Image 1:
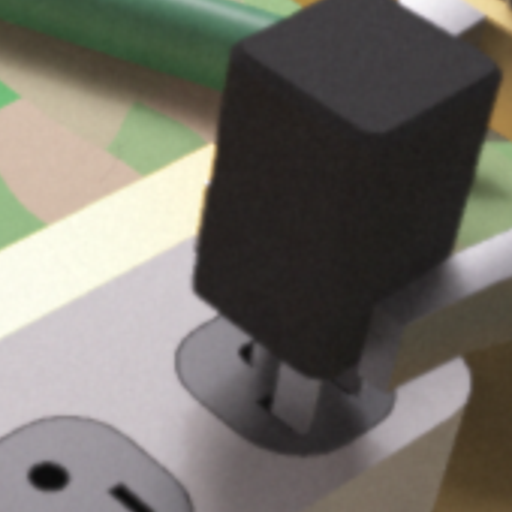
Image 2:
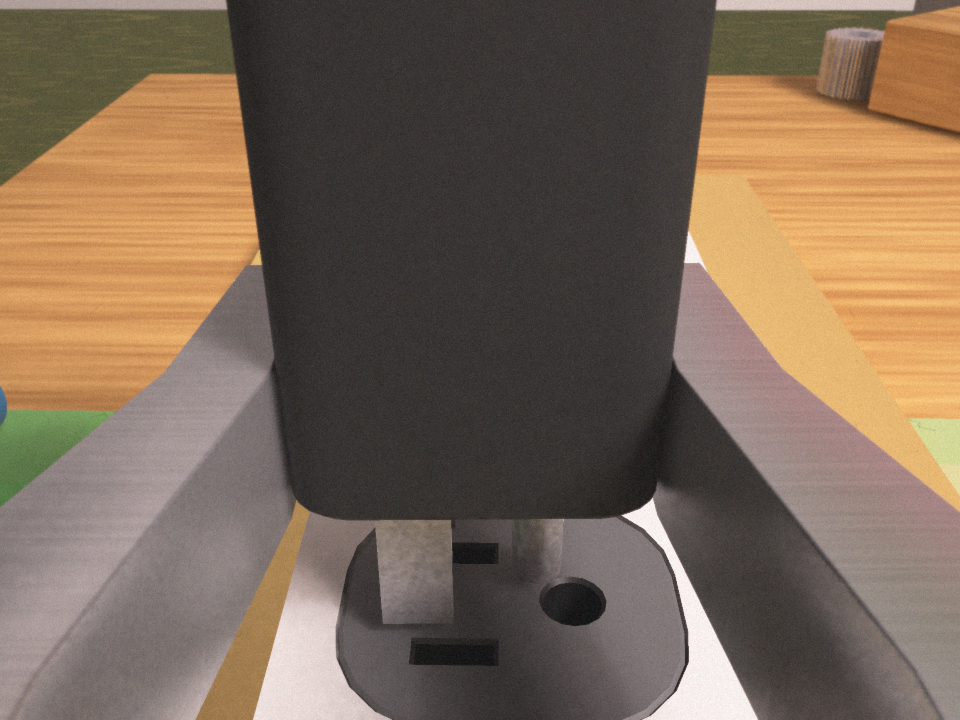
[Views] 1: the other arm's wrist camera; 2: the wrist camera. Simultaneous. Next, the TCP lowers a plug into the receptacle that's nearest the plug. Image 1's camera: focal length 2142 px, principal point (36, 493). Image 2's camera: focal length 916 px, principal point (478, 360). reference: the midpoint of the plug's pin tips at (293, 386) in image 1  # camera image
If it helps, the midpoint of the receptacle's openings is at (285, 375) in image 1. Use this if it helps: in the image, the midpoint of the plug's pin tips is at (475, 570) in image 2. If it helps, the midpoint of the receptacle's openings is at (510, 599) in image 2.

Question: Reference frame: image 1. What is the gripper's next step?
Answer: Shift the plug 1.5 mm left and 3.8 mm farther from the camera. Then slide it straight in.
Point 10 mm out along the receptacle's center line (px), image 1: (296, 327)
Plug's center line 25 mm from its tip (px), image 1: (321, 261)
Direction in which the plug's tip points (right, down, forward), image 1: [-0.07, 0.68, 0.73]
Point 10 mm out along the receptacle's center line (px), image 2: (512, 519)
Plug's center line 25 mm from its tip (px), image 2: (473, 345)
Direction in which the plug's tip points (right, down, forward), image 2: [0.00, 0.86, 0.51]
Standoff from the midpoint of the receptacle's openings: 1.7 mm
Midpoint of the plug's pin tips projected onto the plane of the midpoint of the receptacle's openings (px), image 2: (475, 582)
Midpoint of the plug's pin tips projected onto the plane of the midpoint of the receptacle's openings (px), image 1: (291, 394)
